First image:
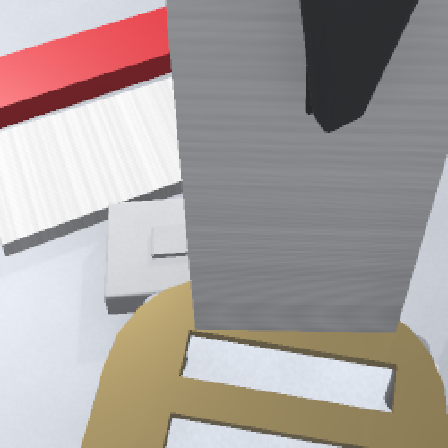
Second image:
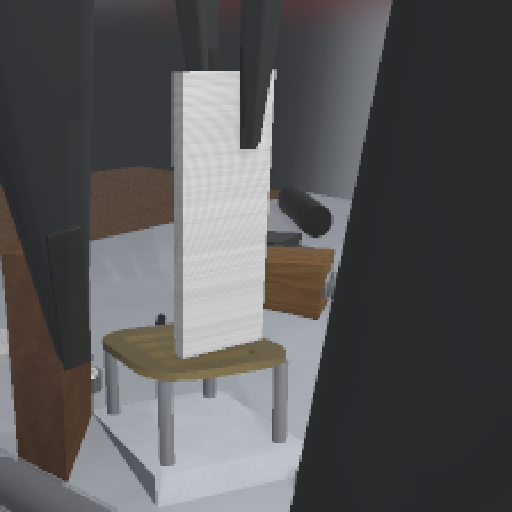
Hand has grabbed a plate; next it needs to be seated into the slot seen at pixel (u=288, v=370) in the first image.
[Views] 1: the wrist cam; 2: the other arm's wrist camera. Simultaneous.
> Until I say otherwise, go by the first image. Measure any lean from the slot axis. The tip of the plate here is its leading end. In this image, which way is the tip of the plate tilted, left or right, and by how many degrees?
Left, 2 degrees
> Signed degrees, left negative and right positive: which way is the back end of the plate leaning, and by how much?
+2°
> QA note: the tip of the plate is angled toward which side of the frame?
Left
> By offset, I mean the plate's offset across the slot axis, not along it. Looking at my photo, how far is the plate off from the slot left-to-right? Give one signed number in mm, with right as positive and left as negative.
+1.0 mm
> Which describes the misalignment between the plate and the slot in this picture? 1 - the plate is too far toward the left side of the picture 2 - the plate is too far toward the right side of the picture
2
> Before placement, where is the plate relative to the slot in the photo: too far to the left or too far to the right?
It's too far to the right.
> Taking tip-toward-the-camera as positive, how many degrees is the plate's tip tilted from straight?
5 degrees
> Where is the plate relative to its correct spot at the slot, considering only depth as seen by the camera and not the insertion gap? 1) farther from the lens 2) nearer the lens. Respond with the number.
1
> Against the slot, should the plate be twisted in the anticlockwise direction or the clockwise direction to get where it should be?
clockwise
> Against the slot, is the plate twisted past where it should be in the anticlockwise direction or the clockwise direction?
anticlockwise
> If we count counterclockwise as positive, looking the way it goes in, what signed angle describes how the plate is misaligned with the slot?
9°
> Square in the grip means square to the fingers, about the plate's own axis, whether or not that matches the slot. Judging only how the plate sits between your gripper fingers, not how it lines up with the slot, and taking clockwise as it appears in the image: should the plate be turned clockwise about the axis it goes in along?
No
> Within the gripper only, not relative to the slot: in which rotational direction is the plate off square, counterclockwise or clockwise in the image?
Clockwise
